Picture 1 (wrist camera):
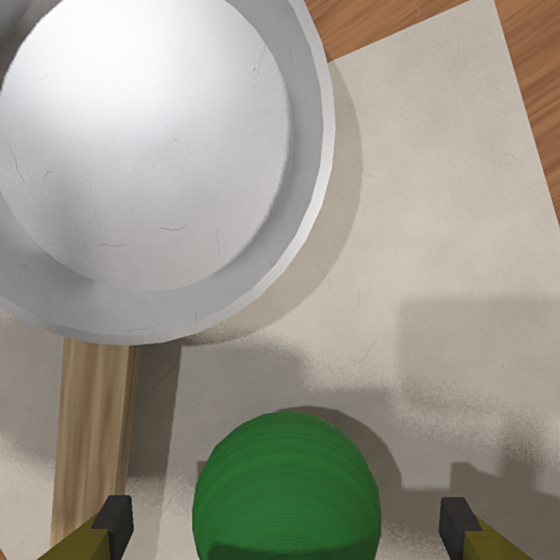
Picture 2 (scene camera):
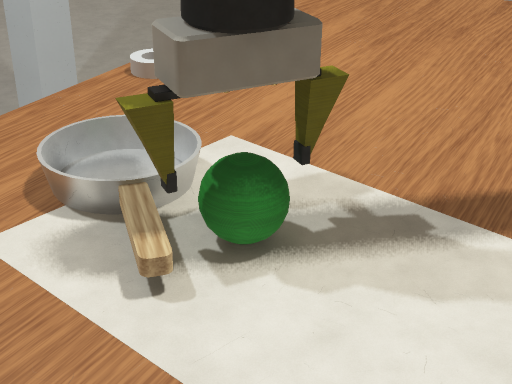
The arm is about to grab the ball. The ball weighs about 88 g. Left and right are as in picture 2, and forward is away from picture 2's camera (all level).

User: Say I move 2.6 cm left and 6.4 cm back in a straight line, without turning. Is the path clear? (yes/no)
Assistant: no
